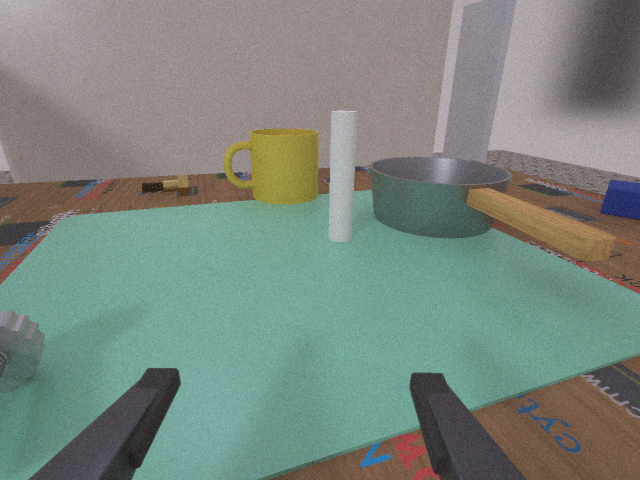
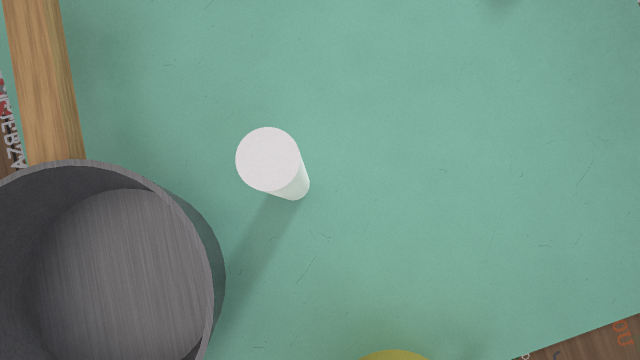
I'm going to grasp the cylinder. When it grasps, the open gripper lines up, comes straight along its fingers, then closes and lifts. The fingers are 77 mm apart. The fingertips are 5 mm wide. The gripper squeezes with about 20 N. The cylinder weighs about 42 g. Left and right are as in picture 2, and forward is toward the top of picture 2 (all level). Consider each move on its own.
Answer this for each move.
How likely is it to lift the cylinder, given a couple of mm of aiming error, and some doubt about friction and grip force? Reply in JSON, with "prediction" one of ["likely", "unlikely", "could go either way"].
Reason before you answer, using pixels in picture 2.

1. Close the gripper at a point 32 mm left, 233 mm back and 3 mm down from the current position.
Open fingertips: (215, 182) and (352, 184)
Their height above the table: 41 mm
Way in: clear.
The fingers overlap it by 14 mm from their tips.
Width at the pads: 21 mm
Once gripped, the pads press on it head-on.
Weight: about 42 g
Center of mass: (284, 175)
The pads can hold that.
Answer: {"prediction": "likely"}

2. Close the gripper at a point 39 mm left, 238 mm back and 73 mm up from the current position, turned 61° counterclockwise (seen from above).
Open fingertips: (183, 281) and (298, 86)
Their height above the table: 118 mm
Way in: clear.
The fingers overlap it by 8 mm from their tips.
They meet a corner or a slope.
That's too steep for friction to hold.
Answer: {"prediction": "unlikely"}

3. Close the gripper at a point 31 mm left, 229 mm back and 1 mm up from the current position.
Open fingertips: (215, 175) and (355, 177)
Their height above the table: 45 mm
Way in: clear.
The fingers overlap it by 11 mm from their tips.
Width at the pads: 21 mm
Once gripped, the pads press on it about 5° from head-on.
Weight: about 42 g
Center of mass: (284, 175)
The pads can hold that.
Answer: {"prediction": "likely"}
